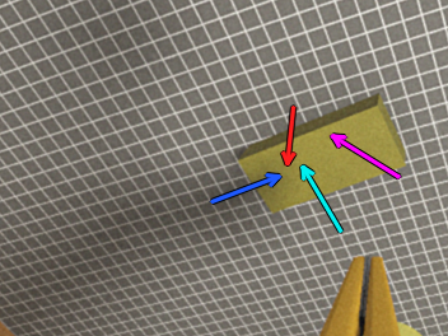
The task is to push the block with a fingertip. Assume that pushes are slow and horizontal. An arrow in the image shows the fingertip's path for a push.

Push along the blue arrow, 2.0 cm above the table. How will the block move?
It slides along with almost no turn.

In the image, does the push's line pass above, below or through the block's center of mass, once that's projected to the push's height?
Through it

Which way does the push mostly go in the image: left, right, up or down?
right

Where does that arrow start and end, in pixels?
From (212, 201) to (278, 176)
